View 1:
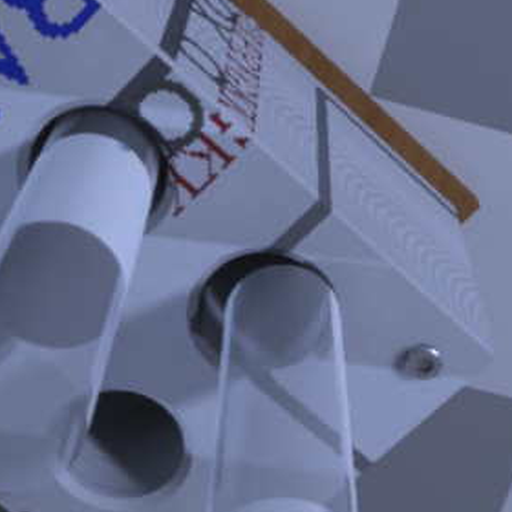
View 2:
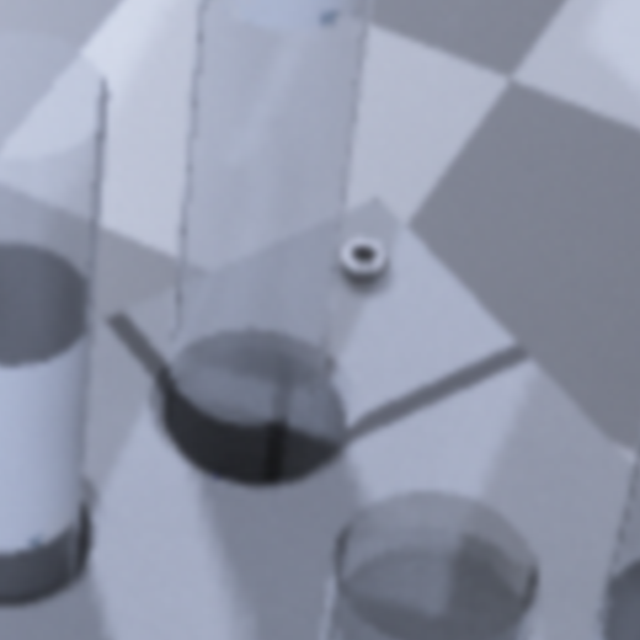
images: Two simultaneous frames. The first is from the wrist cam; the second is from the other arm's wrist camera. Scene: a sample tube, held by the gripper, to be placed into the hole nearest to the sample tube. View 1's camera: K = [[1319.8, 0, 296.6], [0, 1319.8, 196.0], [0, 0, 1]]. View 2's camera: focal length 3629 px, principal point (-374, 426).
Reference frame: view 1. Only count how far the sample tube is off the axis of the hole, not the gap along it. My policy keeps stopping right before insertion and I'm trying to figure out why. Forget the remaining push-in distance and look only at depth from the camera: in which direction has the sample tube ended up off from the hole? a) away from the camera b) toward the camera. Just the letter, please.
b

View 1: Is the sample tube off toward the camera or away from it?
toward

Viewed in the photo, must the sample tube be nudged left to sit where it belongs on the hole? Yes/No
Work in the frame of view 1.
Yes

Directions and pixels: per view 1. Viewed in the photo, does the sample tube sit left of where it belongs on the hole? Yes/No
No
